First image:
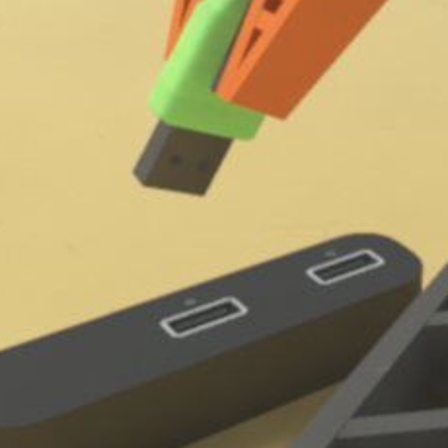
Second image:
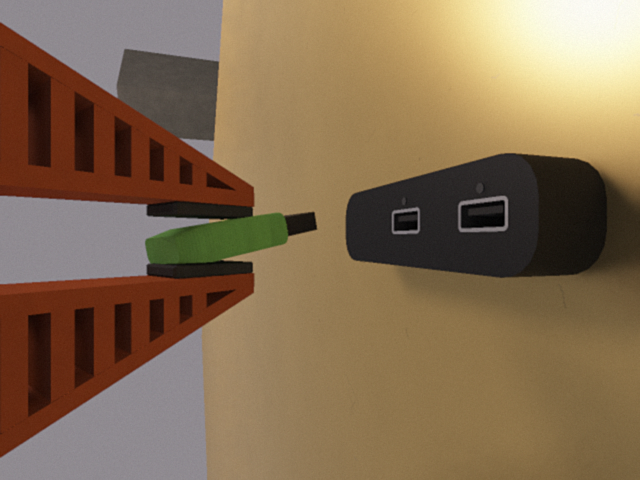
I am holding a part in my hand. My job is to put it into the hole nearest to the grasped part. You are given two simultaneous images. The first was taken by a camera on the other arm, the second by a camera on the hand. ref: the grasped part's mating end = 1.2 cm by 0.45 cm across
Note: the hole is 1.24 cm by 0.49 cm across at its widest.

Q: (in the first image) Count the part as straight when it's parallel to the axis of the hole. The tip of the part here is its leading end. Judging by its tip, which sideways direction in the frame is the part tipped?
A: Left
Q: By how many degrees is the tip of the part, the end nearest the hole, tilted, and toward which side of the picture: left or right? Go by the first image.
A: 28.6° to the left
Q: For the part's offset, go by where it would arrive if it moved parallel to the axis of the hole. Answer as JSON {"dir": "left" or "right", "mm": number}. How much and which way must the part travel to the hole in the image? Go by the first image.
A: {"dir": "right", "mm": 4}
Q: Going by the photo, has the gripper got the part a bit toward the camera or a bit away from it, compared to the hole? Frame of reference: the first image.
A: A bit toward the camera, 2 mm.
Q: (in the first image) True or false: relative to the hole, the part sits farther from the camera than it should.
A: False
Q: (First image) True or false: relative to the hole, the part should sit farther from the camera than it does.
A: True
